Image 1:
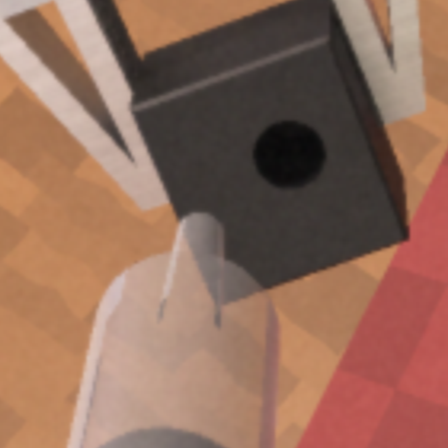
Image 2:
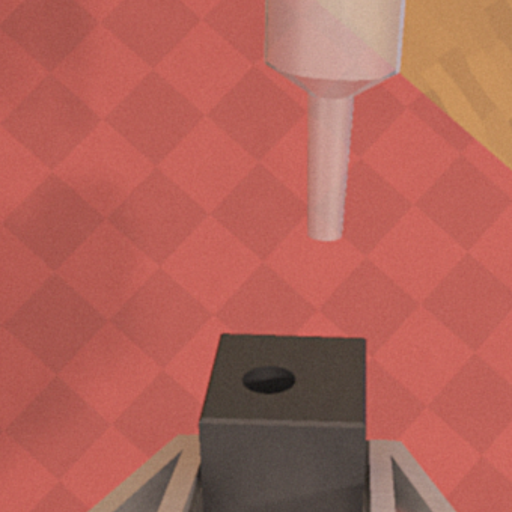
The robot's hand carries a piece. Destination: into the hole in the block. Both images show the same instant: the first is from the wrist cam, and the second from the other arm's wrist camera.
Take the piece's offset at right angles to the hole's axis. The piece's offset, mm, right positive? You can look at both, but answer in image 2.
7 mm

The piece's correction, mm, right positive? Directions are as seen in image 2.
-7 mm

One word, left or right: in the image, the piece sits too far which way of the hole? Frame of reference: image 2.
right

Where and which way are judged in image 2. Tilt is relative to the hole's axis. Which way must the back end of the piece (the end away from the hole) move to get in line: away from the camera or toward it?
Toward it

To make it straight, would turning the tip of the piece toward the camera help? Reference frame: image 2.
No

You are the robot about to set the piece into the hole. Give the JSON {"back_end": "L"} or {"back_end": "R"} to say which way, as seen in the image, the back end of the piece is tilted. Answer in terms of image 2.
{"back_end": "R"}

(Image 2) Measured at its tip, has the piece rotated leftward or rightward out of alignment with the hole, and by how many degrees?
Leftward, 1.7°

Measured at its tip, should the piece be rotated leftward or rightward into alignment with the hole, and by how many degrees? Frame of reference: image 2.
Rightward, 1.7°

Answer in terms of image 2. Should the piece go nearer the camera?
No
